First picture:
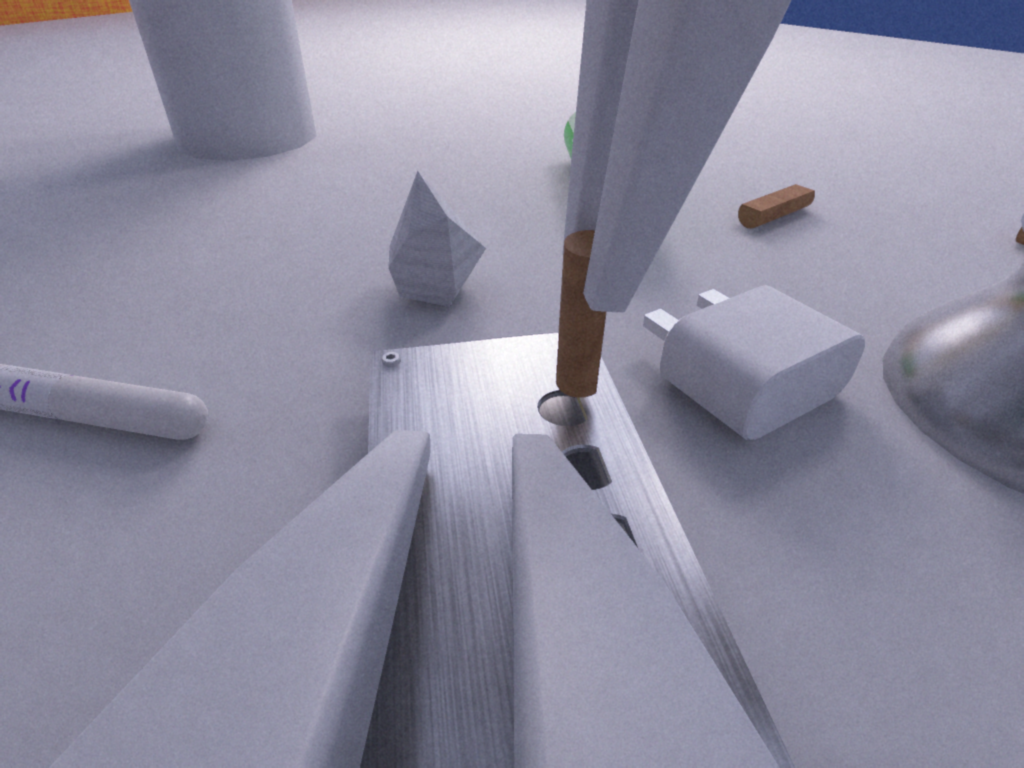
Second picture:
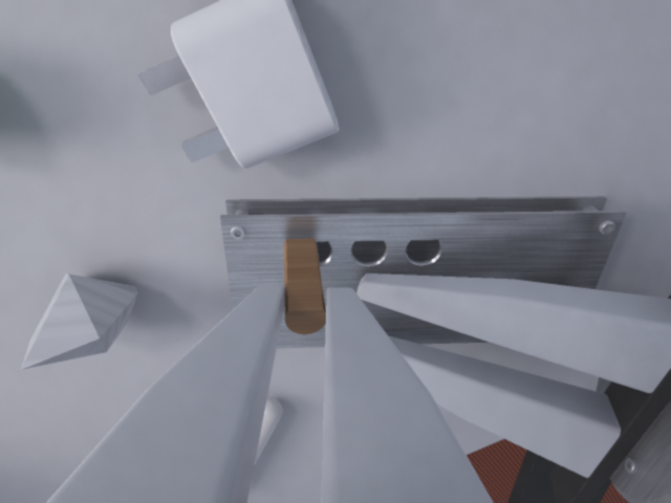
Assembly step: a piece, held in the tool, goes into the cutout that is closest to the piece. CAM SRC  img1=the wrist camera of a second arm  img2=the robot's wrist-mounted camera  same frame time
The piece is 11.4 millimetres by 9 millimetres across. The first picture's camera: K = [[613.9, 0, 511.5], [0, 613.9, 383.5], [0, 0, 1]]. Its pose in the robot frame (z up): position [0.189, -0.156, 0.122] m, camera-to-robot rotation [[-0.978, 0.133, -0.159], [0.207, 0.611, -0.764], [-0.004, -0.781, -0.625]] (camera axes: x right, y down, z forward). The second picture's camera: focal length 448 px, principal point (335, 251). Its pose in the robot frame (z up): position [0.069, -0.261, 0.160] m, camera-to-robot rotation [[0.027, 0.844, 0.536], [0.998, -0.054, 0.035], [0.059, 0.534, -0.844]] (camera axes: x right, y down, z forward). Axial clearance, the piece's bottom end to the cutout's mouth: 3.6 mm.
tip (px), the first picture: (578, 381)
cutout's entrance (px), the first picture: (565, 407)
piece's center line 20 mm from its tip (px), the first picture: (585, 313)
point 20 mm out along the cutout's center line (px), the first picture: (569, 338)
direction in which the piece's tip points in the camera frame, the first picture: [0.00, 0.75, 0.66]
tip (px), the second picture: (300, 246)
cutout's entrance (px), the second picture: (313, 251)
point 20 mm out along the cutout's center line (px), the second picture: (315, 285)
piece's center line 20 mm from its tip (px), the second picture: (303, 281)
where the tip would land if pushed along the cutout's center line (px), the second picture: (300, 241)
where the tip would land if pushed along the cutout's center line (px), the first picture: (577, 393)
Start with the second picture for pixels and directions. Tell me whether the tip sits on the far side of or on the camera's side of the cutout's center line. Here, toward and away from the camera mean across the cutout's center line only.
camera's side
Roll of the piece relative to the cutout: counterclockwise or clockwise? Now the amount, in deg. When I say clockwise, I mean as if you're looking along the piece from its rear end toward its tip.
1 degree clockwise
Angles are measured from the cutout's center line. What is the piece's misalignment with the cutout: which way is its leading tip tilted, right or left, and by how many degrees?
Left, 3 degrees
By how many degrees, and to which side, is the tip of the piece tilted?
3° to the left
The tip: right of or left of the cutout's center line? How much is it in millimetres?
5 mm left
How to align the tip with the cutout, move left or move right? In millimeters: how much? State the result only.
5 mm right
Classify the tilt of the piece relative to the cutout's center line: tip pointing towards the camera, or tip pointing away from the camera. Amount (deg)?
0 degrees
